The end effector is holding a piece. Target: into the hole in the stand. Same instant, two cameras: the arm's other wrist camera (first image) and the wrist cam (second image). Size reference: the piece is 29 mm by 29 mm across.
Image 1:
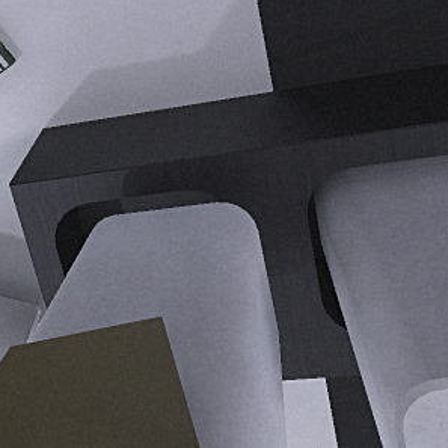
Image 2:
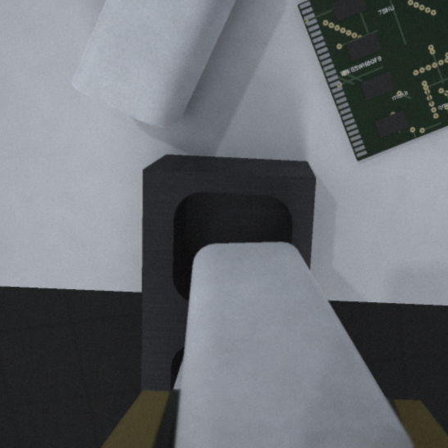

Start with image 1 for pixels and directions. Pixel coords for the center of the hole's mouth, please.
[153, 277]
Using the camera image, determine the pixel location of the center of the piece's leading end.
[182, 287]
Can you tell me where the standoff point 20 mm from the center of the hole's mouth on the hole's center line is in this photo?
[143, 357]
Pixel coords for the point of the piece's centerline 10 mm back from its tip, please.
[175, 322]
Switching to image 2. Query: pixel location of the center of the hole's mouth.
[232, 250]
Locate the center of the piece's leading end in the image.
[247, 293]
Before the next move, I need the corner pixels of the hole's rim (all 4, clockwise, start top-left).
[174, 190], [294, 196], [287, 308], [172, 303]
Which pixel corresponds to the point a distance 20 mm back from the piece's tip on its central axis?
[255, 339]
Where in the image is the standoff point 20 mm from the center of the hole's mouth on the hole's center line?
[224, 285]
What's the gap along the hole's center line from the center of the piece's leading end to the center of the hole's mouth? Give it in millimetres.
10.9 mm
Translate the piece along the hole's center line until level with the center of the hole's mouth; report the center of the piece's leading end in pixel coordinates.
[249, 274]
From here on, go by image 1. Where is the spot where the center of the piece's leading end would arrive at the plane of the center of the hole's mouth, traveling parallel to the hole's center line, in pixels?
[184, 248]
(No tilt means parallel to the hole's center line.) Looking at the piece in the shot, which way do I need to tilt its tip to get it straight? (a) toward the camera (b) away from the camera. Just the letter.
a
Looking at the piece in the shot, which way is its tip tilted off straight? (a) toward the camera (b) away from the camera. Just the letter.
b
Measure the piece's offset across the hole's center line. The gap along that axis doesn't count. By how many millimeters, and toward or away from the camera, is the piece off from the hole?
7.1 mm toward the camera.
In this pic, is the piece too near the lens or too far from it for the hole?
Too near
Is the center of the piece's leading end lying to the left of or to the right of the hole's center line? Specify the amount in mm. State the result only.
5.3 mm right
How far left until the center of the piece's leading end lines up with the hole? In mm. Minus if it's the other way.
5.3
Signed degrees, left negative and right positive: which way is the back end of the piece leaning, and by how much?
-5°
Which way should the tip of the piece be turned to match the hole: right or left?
Left
